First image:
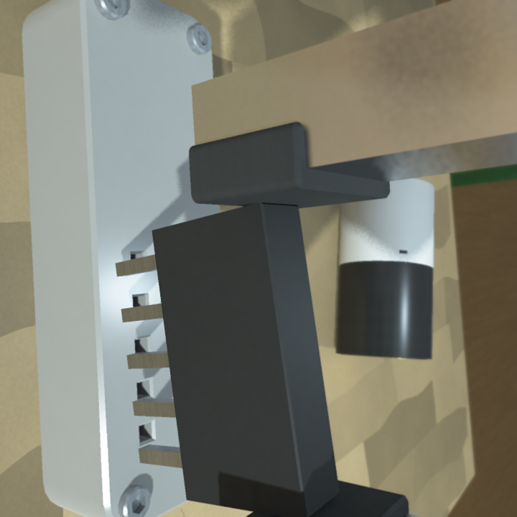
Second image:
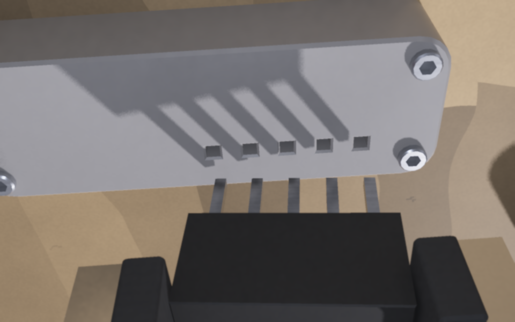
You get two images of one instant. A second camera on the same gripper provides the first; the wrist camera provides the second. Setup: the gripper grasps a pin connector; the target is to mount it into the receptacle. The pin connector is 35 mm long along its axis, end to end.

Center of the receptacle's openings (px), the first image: [143, 347]
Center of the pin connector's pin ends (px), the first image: [132, 360]
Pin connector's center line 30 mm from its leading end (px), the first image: [270, 354]
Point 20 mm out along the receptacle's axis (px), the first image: [223, 353]
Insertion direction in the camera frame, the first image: [-0.79, 0.04, 0.61]
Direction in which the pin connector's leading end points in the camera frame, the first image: [-0.79, 0.14, 0.60]
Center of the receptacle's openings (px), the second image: [286, 148]
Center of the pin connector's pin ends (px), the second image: [294, 182]
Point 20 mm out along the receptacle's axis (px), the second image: [294, 213]
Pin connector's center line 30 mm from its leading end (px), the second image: [291, 295]
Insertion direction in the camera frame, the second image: [-0.03, -0.63, 0.77]
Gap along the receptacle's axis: 4.3 mm
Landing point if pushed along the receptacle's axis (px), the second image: [292, 169]
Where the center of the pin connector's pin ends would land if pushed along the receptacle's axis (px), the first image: [117, 359]
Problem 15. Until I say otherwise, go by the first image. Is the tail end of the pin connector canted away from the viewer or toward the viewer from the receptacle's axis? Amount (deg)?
Toward, 1 degree
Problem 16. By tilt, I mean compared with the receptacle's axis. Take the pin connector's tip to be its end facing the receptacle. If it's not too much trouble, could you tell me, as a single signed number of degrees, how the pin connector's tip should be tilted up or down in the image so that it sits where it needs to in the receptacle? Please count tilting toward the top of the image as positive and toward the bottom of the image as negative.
+5°
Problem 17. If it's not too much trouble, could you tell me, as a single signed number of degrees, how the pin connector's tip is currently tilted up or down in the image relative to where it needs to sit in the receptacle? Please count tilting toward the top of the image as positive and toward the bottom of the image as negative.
-5°
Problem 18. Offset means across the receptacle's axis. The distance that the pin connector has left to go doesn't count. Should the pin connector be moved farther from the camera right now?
Yes
